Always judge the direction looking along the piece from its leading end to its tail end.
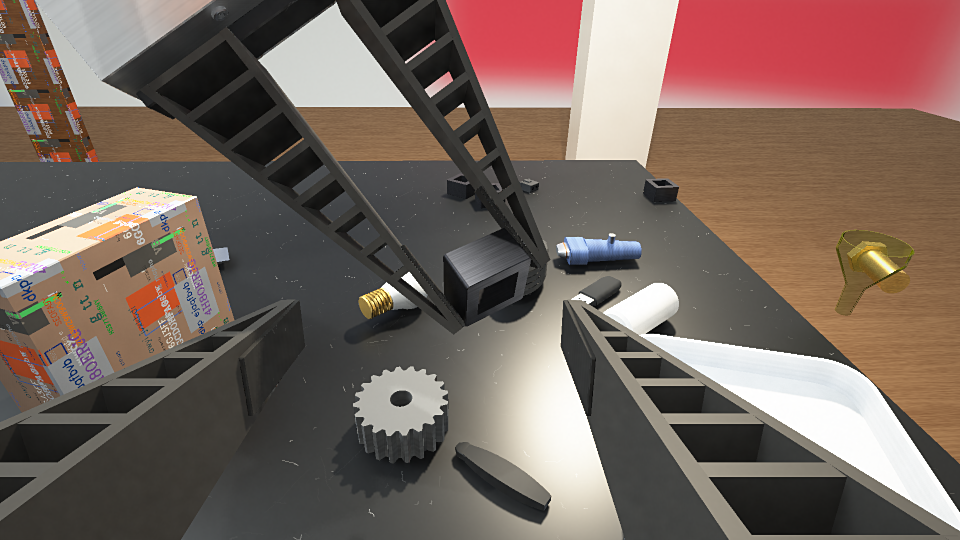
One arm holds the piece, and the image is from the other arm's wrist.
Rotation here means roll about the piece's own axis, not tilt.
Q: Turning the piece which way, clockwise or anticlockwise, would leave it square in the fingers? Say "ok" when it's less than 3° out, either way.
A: anticlockwise
